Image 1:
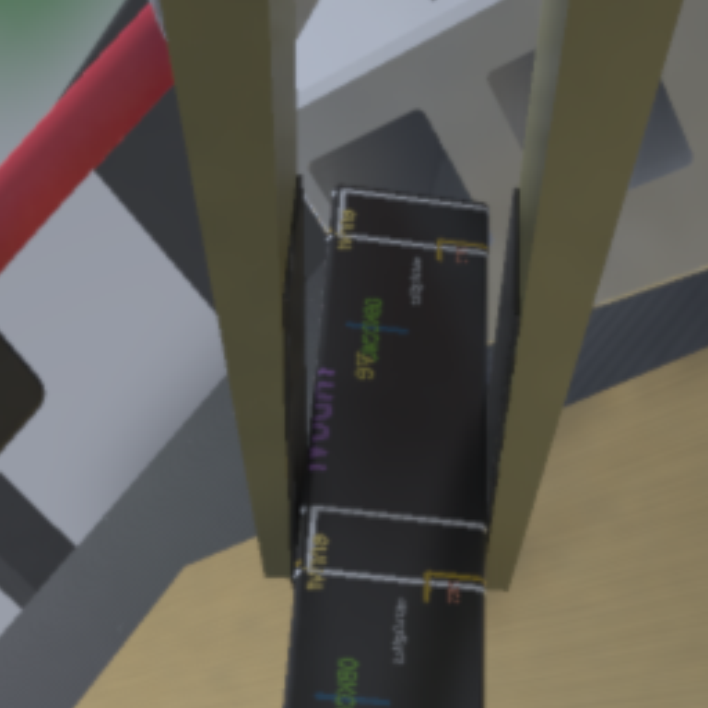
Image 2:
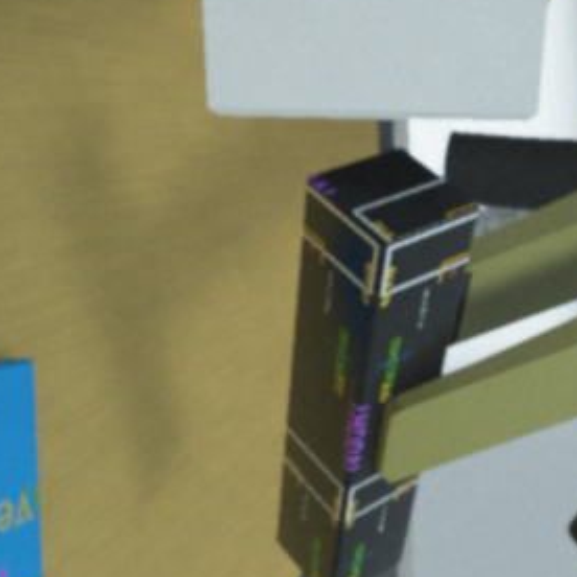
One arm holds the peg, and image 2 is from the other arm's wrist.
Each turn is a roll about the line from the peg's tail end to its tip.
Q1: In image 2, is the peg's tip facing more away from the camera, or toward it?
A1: Toward
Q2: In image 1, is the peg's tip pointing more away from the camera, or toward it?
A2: Away
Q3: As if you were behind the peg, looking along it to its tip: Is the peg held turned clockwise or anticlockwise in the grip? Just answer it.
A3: Clockwise
